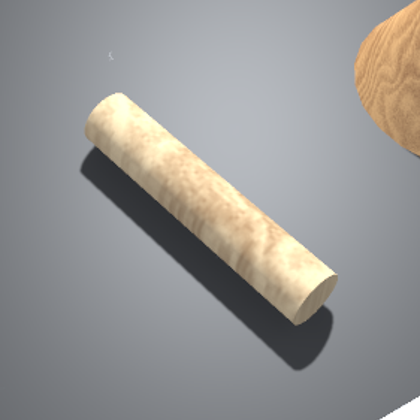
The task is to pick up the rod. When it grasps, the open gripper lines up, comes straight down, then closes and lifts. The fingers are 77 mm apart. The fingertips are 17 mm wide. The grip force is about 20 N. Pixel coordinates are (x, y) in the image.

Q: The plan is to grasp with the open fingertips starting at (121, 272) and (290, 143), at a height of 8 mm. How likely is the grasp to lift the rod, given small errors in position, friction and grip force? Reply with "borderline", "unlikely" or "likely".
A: likely
